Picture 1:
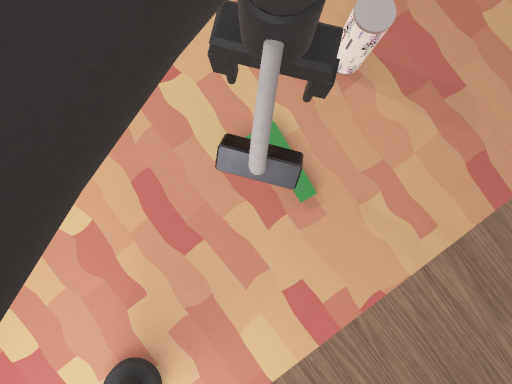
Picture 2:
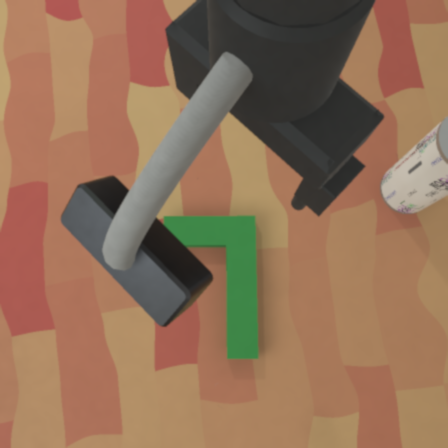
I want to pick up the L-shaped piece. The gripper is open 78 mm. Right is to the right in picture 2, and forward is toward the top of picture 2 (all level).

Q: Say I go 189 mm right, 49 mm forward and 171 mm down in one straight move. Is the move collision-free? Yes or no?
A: No
